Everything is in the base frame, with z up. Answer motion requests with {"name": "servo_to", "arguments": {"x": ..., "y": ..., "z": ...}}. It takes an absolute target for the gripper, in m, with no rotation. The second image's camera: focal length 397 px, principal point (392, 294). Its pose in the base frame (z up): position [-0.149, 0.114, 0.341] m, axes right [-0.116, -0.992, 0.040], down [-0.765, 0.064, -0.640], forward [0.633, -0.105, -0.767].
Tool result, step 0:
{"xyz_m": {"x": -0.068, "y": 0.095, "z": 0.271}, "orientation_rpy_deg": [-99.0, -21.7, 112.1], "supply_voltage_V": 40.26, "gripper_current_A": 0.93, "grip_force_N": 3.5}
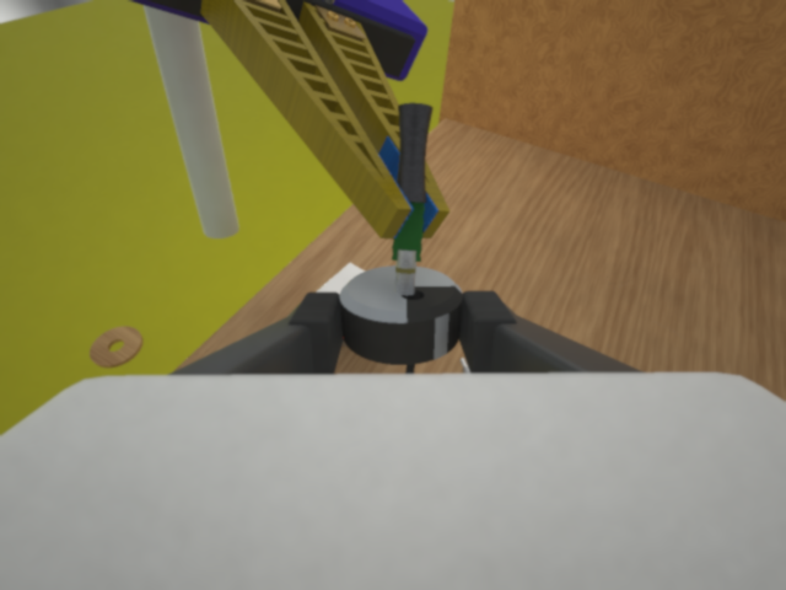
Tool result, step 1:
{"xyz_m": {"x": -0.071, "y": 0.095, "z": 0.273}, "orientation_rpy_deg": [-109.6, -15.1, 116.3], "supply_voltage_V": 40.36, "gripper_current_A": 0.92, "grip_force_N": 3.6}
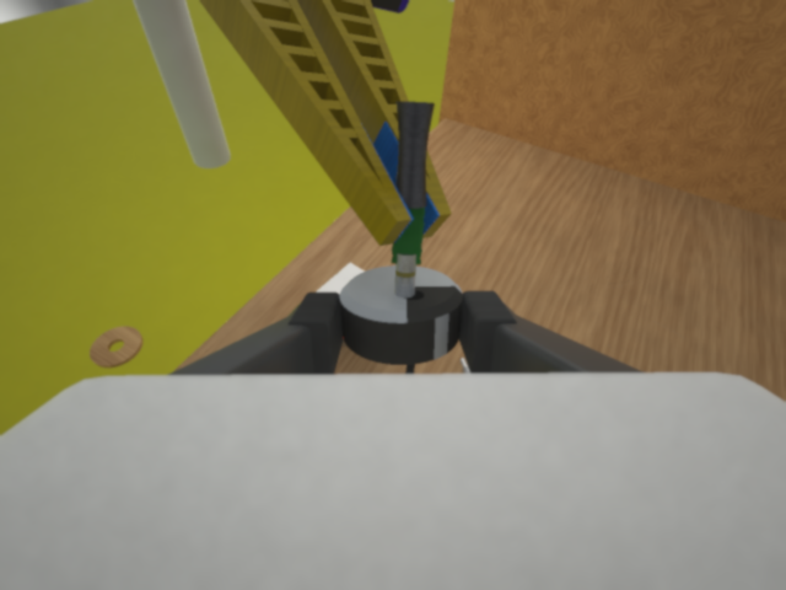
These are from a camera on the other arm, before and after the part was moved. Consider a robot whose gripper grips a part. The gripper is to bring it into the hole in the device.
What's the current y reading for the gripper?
0.095 m
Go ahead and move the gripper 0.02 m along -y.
{"name": "servo_to", "arguments": {"x": -0.071, "y": 0.075, "z": 0.273}}
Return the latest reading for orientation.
[-109.6, -15.1, 116.3]
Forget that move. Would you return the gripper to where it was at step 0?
{"name": "servo_to", "arguments": {"x": -0.068, "y": 0.095, "z": 0.271}}
